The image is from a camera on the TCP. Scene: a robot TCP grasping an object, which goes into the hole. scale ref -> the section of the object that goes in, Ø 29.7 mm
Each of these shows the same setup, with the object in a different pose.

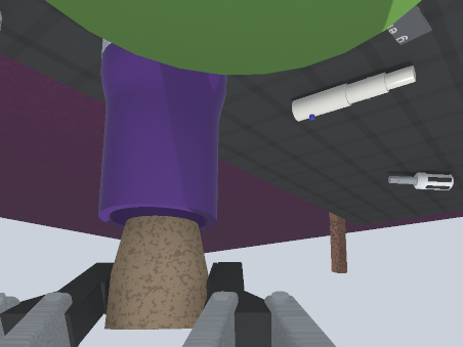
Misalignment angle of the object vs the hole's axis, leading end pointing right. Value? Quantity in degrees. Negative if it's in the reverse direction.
-0.4
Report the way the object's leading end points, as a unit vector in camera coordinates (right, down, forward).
[-0.01, -0.98, 0.17]

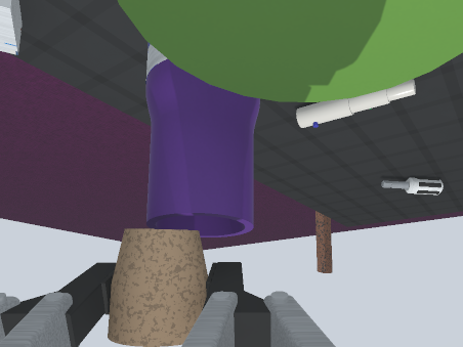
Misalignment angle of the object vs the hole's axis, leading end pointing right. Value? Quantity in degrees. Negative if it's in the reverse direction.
-0.9
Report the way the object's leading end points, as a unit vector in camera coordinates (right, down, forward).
[0.02, -1.00, -0.02]

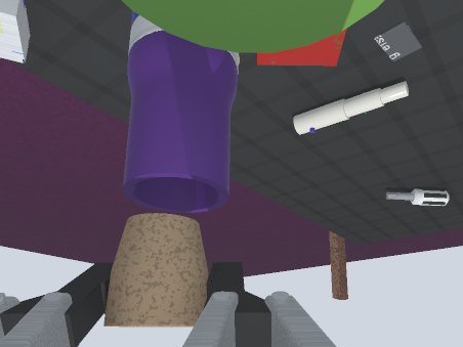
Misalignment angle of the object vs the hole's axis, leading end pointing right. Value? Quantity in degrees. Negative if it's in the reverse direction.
-0.7
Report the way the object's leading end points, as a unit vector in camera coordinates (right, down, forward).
[0.00, -0.98, 0.22]

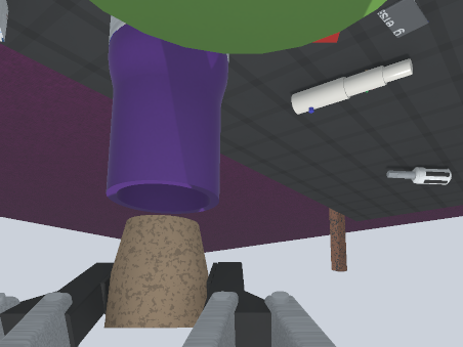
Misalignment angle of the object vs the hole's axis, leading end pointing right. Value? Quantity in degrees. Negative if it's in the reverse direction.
0.0
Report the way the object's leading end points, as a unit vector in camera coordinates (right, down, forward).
[0.00, -0.98, 0.19]

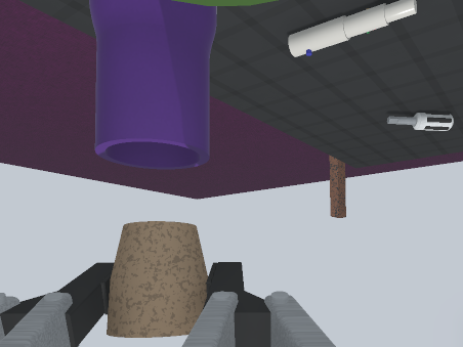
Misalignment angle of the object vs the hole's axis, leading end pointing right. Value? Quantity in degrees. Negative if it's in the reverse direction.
-0.3
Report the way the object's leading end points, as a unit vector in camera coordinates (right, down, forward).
[-0.02, -1.00, 0.09]

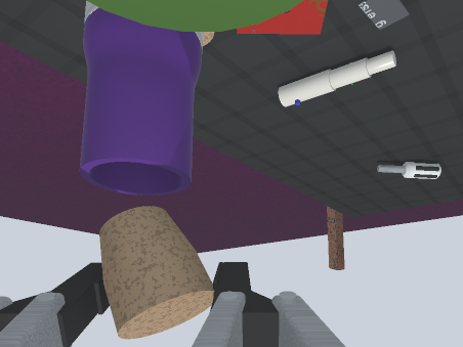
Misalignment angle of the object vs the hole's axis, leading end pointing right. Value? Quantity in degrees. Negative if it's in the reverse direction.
-20.9
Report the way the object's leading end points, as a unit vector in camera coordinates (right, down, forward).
[-0.43, -0.85, 0.32]
